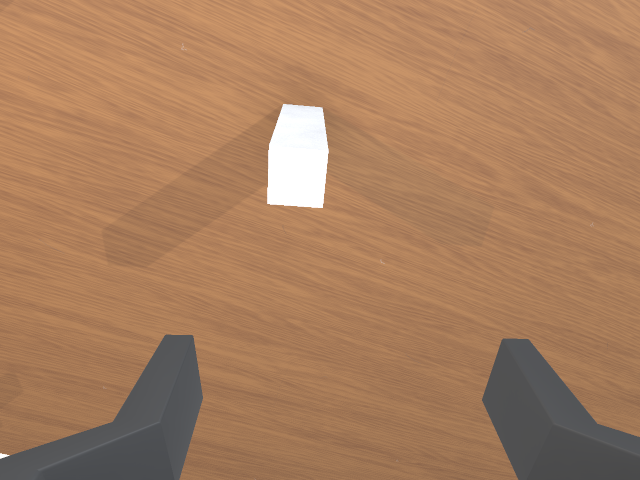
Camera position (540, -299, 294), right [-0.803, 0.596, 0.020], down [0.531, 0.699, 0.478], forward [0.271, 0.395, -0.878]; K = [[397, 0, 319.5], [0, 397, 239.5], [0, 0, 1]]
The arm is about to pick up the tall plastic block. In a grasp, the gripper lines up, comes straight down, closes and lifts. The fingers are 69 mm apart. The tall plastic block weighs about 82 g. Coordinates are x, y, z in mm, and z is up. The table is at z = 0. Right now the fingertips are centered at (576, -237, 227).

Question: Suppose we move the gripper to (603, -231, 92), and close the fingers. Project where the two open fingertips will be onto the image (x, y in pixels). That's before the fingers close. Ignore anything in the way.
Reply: (232, 210) and (356, 213)

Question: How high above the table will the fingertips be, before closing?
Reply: 92 mm

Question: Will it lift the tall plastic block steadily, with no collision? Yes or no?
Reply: No

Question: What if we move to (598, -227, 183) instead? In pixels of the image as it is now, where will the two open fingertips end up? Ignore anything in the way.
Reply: (203, 317) and (397, 319)
